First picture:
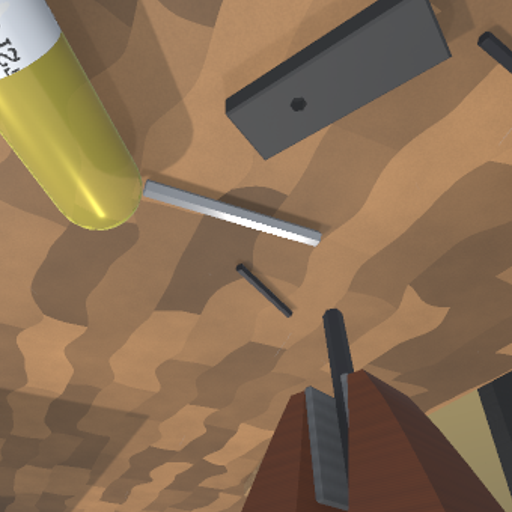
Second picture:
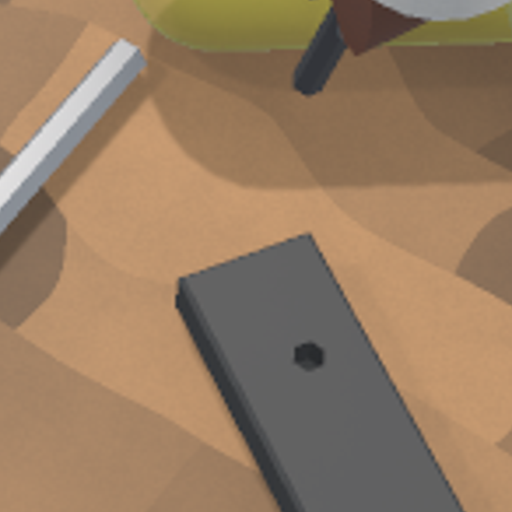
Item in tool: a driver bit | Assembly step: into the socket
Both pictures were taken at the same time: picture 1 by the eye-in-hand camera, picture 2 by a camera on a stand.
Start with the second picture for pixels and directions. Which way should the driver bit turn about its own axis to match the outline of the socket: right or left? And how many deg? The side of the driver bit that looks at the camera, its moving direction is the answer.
Can't tell exactly from this view: somewhere between 15° left and 13° right. I'd look again from closer, or from another side.

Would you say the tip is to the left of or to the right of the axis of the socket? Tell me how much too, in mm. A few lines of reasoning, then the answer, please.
Tip at (305, 84), socket at (309, 356)
Gap along the axis ≈ 68.9 mm
Pushed straight in, it lands at (272, 365)
Its miss has a component of 35.1 px left
Scale that way ≈ 7.11 px/mm
Offset = 35.1 / 7.11 = 4.9 mm
Final answer: left, 4.9 mm

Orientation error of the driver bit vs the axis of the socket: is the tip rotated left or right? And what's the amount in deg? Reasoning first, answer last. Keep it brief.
Tip at (305, 84)
10 mm back along its center line: (331, 40)
If it were straight, that would be at (311, 36)
The difference has a component of 19.9 px right
At about 8.26 px/mm, that's 19.9 / 8.26 = 2.4 mm
Its tail end leans asin(2.4 / 10) = 14° that way, so its tip points left
Final answer: left, 14°

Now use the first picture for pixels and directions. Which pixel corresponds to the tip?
(332, 314)

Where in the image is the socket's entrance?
(298, 104)

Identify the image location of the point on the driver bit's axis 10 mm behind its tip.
(338, 350)

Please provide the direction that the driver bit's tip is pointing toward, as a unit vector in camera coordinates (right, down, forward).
[0.03, -0.59, 0.81]

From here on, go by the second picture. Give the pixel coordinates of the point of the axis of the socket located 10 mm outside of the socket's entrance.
(314, 319)

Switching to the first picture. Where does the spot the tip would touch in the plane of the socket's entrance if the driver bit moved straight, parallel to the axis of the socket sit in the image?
(306, 118)

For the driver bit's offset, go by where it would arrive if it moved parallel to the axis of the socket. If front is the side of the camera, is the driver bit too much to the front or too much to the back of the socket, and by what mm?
Too much to the back, 5.2 mm.

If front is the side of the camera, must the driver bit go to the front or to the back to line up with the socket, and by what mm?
To the front, 5.2 mm.
